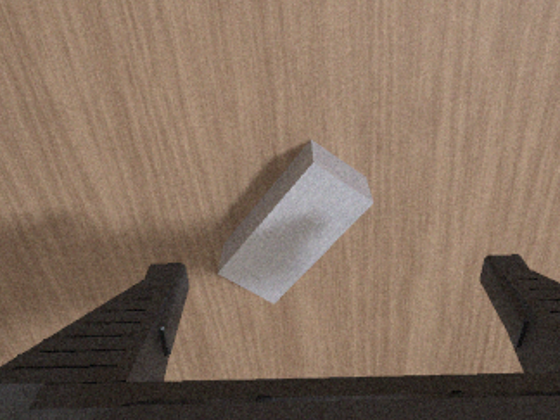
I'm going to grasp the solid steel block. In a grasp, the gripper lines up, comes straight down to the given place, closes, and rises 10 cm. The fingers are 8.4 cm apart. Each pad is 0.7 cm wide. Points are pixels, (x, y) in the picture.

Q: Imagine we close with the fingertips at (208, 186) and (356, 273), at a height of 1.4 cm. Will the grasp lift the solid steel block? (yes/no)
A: yes
